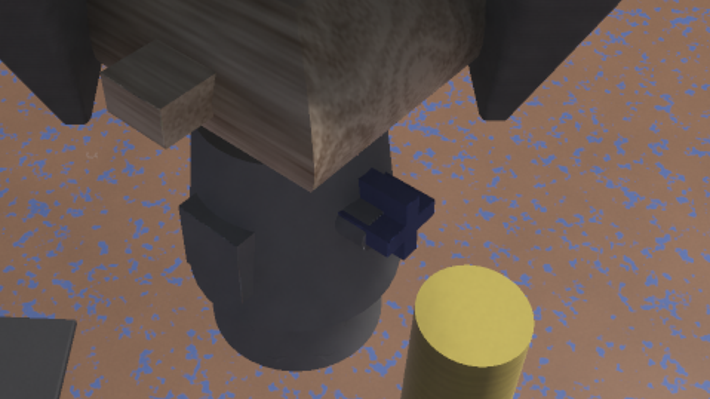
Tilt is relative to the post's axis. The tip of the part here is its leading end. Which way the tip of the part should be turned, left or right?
It should be turned to the left.

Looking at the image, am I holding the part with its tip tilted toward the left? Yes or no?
No

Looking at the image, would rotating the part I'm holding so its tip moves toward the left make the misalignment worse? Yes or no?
No

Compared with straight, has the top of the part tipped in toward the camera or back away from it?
It has tipped 5.2 degrees back away from the camera.

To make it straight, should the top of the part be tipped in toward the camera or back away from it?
It should be tipped 5.2 degrees in toward the camera.

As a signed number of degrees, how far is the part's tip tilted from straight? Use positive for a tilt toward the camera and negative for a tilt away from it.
+5.2°

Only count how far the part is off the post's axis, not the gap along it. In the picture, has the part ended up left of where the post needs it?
Yes
